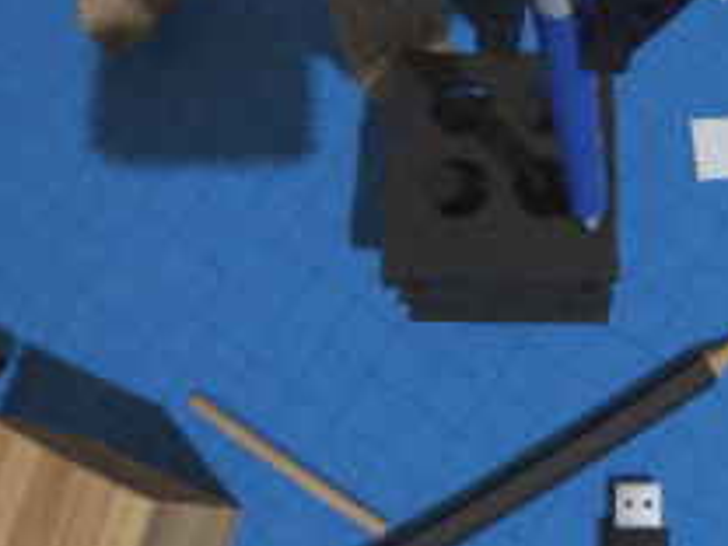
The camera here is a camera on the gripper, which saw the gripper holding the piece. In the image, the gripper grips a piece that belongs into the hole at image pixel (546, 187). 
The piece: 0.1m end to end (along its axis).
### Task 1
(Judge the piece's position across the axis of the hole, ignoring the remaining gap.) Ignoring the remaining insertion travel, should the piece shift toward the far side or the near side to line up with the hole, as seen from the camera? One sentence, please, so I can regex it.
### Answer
It should shift toward the far side.
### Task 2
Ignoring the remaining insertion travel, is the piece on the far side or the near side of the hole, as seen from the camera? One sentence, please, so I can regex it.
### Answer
It is on the near side.
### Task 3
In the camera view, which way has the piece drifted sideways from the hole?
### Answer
To the right
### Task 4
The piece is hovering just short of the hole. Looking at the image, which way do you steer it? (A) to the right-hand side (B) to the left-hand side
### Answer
B
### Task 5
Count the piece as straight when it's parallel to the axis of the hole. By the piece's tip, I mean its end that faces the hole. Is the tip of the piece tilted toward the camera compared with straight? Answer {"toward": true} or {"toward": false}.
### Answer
{"toward": true}
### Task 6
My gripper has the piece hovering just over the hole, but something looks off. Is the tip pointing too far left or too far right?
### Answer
Too far right.
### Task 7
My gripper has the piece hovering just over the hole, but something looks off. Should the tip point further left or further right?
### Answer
Further left.
